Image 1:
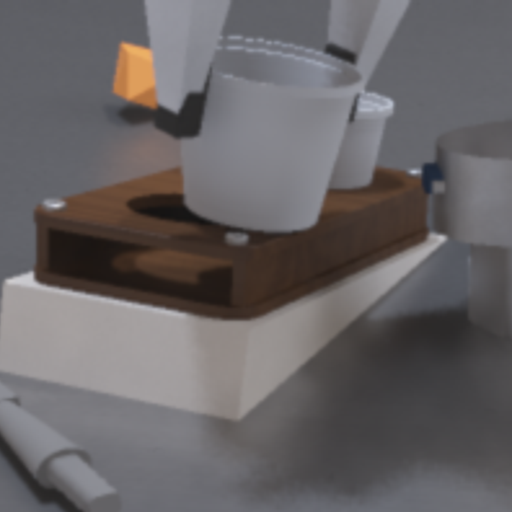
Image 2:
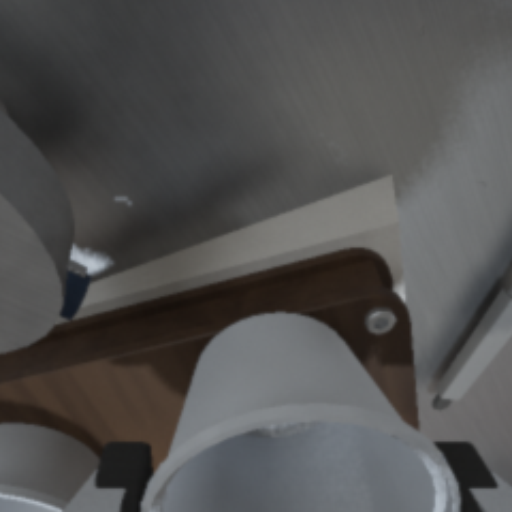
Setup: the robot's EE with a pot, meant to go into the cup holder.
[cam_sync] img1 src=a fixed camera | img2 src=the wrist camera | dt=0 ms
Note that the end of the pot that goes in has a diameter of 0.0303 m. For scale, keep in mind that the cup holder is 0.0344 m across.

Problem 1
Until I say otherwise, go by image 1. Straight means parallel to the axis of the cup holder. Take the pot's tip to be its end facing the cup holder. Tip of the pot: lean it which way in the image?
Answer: Right
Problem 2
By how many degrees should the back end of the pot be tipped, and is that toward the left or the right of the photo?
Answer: 4°, toward the left.
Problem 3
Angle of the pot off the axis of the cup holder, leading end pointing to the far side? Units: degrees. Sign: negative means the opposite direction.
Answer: 5
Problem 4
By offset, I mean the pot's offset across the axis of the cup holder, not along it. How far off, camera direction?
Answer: 10.6 mm too close to the camera.
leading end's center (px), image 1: (251, 209)
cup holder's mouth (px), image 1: (200, 208)
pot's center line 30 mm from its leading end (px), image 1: (266, 78)
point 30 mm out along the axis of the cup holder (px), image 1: (205, 77)
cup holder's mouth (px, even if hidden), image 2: (269, 423)
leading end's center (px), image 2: (273, 380)
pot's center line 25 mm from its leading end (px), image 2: (290, 483)
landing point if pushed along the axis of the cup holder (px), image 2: (272, 370)
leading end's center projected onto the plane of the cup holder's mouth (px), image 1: (250, 221)
